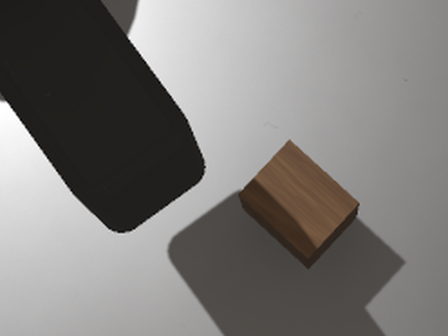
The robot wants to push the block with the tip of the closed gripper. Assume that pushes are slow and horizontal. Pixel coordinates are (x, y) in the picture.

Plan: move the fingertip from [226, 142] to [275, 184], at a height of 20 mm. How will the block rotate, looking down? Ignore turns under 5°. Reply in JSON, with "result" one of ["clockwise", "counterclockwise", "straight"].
{"result": "straight"}
